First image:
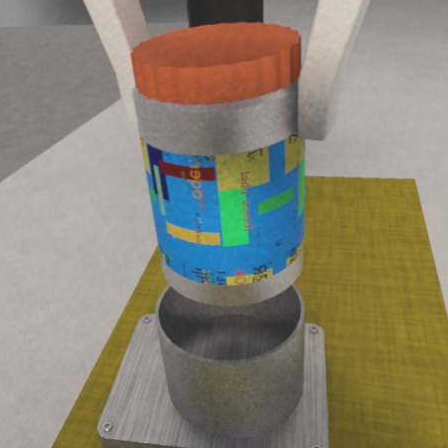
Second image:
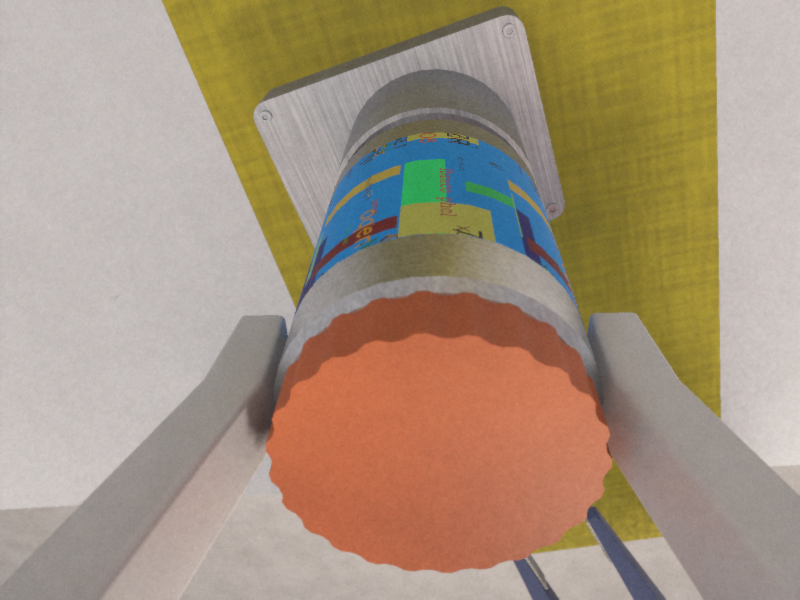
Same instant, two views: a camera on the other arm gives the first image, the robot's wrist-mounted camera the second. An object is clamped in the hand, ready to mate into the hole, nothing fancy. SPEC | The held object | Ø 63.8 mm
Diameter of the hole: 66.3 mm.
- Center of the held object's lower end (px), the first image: [232, 261]
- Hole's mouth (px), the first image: [228, 305]
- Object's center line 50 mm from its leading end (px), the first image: [224, 163]
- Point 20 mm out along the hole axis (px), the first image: [225, 272]
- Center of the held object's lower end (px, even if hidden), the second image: [434, 220]
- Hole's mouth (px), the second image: [434, 210]
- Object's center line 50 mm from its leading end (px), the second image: [435, 313]
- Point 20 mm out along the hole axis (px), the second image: [434, 237]
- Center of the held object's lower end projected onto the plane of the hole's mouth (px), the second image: [434, 192]
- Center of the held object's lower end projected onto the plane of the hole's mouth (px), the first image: [234, 297]
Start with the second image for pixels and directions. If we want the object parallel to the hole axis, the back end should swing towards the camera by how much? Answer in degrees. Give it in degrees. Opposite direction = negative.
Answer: +0.6
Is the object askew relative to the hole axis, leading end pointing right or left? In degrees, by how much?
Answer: 0.0 deg
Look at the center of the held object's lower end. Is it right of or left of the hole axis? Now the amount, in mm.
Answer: Right, 0.2 mm
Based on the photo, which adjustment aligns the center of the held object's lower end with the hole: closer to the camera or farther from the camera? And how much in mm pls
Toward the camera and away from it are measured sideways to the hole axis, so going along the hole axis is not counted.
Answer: Farther, 6.6 mm
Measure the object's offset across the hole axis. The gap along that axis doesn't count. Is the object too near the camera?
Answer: Yes
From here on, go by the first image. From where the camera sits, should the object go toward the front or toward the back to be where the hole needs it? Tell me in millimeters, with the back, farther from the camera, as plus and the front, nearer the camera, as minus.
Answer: -5.8 mm
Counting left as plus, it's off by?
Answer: -3.2 mm
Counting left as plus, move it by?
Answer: 3.2 mm
